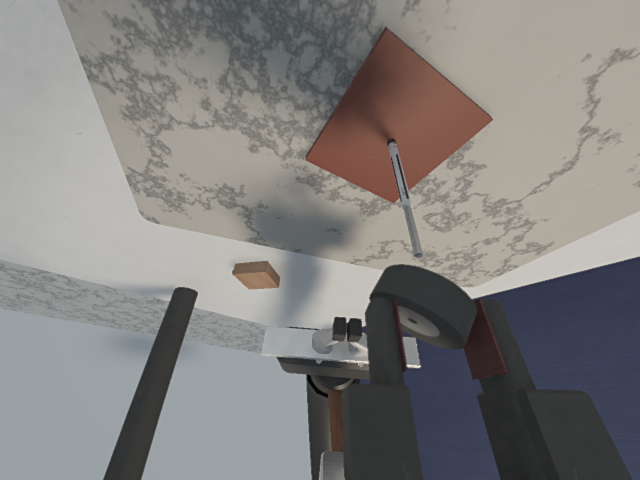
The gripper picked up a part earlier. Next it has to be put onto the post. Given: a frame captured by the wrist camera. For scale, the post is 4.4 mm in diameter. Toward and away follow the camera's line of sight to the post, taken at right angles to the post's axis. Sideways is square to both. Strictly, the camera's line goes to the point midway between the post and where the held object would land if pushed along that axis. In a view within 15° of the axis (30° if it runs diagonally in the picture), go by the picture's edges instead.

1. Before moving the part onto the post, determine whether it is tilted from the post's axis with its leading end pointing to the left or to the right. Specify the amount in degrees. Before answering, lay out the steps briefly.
Leading end at [425, 291]
10 mm back along its center line: [417, 309]
If it were straight, that would be at [430, 312]
The difference has a component of 12.4 px to the left
At about 2.35 px/mm, that's 12.4 / 2.35 = 5.3 mm
Its rear end leans asin(5.3 / 10) = 32° that way, so its leading end points to the right
Answer: 32° right

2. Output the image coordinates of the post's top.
[418, 256]

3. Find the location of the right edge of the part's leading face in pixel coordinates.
[477, 309]

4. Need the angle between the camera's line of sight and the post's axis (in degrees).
61

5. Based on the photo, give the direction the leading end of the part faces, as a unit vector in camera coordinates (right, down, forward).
[0.55, -0.74, 0.39]

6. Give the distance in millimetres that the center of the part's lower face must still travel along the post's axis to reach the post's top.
19.1 mm

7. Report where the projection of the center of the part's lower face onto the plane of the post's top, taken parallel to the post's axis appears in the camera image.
[417, 257]

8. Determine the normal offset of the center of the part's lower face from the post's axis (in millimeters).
1.1
